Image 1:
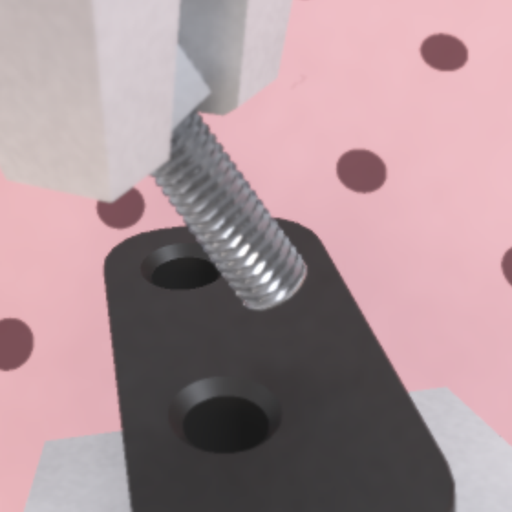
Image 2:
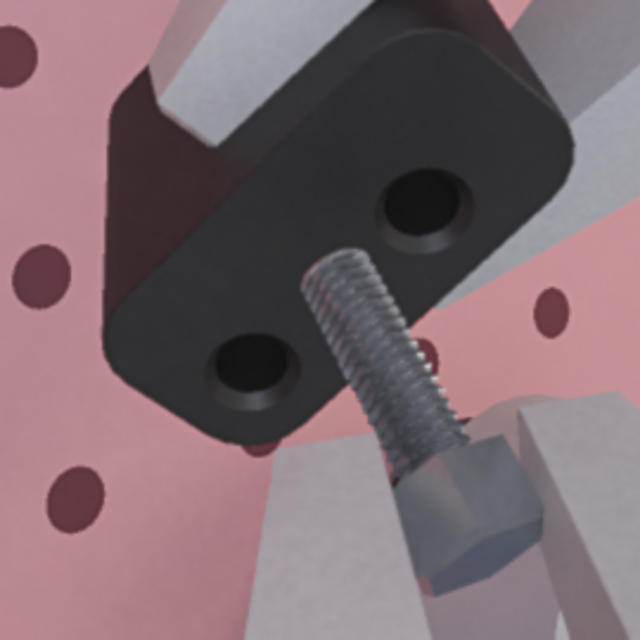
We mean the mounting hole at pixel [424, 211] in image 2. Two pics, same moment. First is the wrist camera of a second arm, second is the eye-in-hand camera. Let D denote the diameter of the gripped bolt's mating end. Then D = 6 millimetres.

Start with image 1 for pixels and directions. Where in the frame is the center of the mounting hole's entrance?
(224, 412)
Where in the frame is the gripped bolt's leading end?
(275, 284)
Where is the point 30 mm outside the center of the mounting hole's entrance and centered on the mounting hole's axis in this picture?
(186, 29)
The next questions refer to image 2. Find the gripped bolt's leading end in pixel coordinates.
(333, 270)
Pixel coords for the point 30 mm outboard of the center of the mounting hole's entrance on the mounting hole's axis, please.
(535, 502)
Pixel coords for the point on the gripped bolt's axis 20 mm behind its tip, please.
(464, 517)
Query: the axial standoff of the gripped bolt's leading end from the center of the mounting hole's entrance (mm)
6.1 mm
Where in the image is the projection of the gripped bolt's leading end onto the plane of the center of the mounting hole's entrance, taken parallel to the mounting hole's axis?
(322, 224)
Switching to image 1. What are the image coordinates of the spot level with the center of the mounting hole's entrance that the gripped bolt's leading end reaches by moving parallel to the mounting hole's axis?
(280, 351)
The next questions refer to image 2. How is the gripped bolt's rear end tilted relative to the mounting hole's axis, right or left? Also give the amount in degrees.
right, 12°
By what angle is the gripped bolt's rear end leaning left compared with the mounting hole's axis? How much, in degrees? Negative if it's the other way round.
-12
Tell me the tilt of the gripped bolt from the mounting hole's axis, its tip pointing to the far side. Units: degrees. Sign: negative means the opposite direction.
-25
